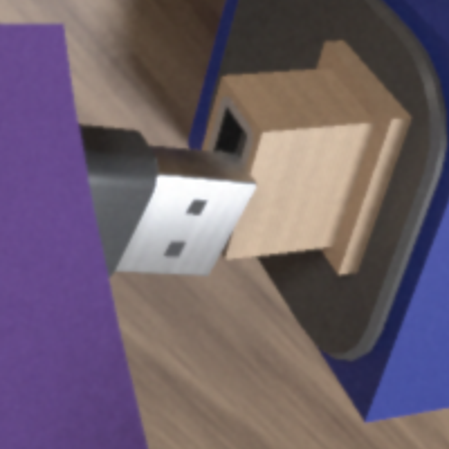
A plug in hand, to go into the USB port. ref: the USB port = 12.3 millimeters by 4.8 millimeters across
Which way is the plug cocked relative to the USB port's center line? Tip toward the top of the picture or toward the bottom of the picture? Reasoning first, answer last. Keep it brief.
Tip at (223, 215)
10 mm back along its center line: (138, 208)
If it were straight, that would be at (132, 225)
The difference has a component of 15.9 px toward the top of the picture
At about 10.95 px/mm, that's 15.9 / 10.95 = 1.5 mm
Its back end leans asin(1.5 / 10) = 9° that way, so its tip points toward the bottom of the picture
Final answer: Down
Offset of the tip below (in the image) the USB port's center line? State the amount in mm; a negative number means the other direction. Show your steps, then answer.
Tip at (223, 215), USB port at (223, 167)
Gap along the axis ≈ 2.3 mm
Pushed straight in, it lands at (243, 212)
Its miss has a component of 47.1 px toward the bottom of the picture
Scale that way ≈ 10.39 px/mm
Offset = 47.1 / 10.39 = 4.5 mm
Final answer: 4.5
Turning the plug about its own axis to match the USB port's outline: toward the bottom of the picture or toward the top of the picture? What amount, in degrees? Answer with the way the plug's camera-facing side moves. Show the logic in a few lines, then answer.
Across its tip, its midline runs from (199, 260) to (248, 167)
Matched to the USB port, that would run from (199, 261) to (248, 167)
So it's rolled about 0°
Final answer: 0°
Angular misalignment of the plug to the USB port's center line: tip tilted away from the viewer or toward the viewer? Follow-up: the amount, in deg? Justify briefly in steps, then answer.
If it were straight, the plug would be seen about 62° from end-on
It's seen about 54° from end-on
Its back end leans 62 - 54 = 8° toward the viewer, so its tip points away from the viewer
Final answer: Away, 8°
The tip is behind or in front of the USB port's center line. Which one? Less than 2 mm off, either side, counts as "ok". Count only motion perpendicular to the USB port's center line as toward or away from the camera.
In front
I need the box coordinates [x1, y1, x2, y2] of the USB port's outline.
[200, 104, 248, 230]
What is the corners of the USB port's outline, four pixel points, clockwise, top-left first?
(226, 104), (248, 135), (220, 230), (200, 197)
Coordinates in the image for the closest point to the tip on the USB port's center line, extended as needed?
(204, 169)
